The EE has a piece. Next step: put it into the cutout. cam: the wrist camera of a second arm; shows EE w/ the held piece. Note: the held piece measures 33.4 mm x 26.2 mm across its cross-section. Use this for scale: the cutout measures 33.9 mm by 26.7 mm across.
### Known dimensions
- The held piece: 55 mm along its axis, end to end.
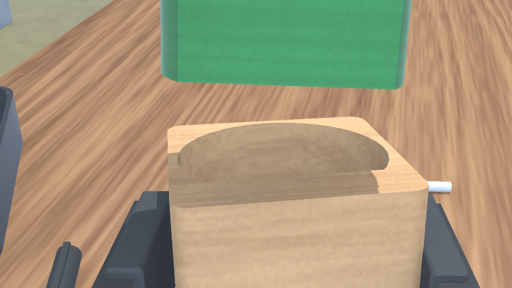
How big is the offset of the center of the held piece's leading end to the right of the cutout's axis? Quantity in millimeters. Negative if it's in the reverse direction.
0

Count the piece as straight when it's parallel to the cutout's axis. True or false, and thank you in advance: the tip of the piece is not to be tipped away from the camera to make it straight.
False

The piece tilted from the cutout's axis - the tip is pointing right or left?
left

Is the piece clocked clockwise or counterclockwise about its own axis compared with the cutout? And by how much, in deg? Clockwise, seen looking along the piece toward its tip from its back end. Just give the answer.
clockwise, 6°

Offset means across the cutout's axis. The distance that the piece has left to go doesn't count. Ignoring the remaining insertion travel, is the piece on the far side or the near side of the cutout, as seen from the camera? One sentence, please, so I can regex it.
It is on the near side.

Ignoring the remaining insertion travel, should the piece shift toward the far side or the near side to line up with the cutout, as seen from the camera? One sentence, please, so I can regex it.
It should shift toward the far side.
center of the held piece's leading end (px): (282, 74)
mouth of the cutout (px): (283, 153)
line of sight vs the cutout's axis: 70°
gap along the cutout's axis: 15 mm
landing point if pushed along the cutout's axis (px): (283, 175)
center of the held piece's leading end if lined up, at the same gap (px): (283, 61)
